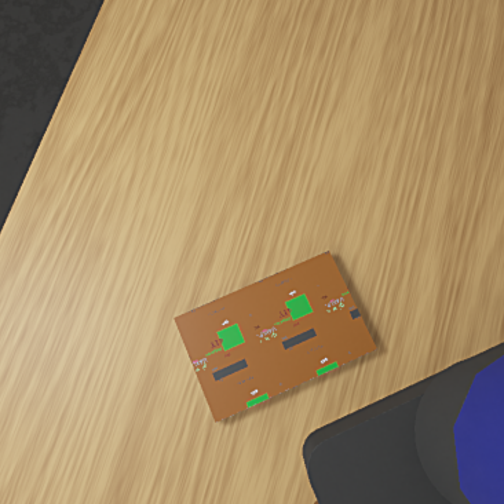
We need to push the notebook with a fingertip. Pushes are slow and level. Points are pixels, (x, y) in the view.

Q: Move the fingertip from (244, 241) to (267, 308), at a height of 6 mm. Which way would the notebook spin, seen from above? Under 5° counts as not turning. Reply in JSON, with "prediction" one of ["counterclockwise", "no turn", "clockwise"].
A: {"prediction": "no turn"}
